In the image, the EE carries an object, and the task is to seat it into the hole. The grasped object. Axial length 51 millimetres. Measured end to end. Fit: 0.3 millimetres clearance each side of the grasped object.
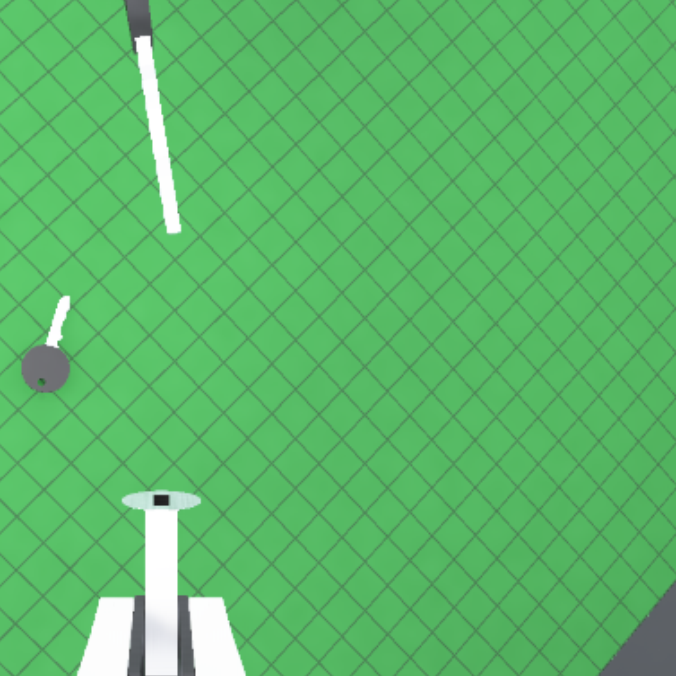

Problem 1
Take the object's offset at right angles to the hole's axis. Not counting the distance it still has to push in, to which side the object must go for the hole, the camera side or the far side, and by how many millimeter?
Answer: To the far side, 2.9 mm.
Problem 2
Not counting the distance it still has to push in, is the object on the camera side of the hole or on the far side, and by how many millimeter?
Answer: On the camera side, 2.9 mm.
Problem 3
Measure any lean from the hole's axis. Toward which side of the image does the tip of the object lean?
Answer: Right
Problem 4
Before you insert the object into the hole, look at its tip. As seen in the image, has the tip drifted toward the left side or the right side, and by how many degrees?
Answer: The right side, 10 degrees
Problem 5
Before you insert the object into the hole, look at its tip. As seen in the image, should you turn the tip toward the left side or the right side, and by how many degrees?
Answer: The left side, 10 degrees
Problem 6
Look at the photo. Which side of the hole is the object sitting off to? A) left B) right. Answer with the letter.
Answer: B
